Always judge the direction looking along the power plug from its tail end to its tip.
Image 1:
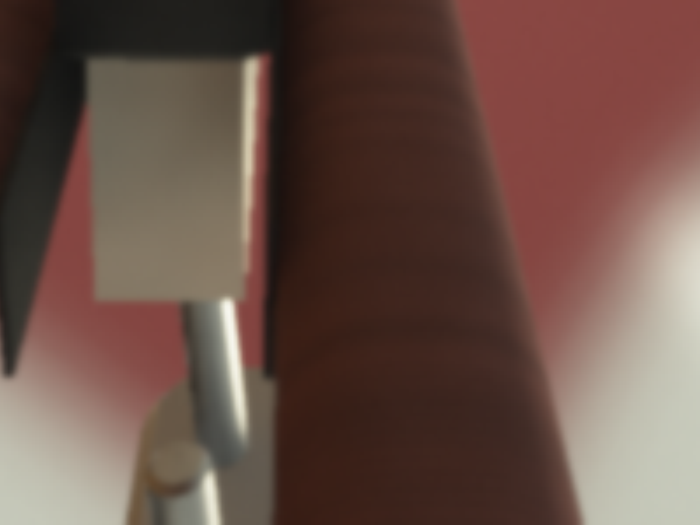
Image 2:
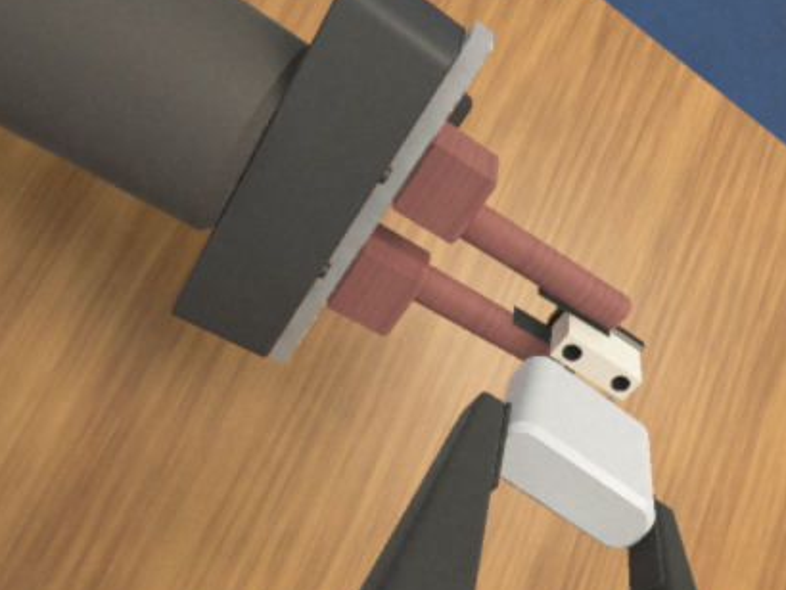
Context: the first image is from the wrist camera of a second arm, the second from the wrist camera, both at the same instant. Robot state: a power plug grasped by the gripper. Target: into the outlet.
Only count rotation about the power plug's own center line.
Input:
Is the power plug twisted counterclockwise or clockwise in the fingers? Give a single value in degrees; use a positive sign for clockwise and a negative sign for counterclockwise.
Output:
-2
